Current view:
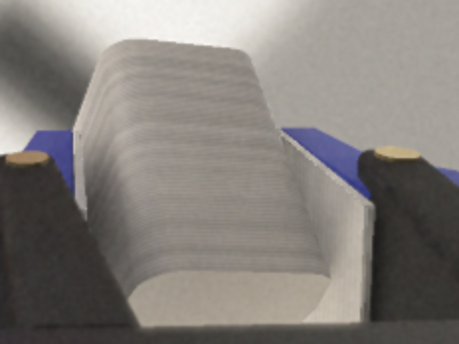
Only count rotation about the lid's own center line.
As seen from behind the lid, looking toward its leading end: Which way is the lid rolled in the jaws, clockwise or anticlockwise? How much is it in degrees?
Clockwise, 13 deg
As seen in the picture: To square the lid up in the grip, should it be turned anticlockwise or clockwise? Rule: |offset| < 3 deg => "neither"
Anticlockwise
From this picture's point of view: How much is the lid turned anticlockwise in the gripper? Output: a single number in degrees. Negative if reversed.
-13
